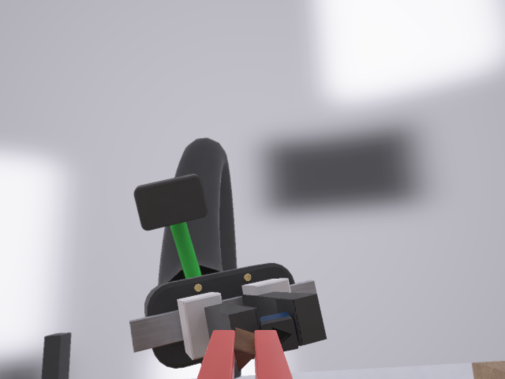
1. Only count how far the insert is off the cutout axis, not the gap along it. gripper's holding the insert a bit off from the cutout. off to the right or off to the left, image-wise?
to the left
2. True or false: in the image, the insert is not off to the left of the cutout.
False
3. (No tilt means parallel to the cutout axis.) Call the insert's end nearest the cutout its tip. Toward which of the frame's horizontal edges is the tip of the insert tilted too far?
Toward the top edge
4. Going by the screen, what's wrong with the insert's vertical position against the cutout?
It's high
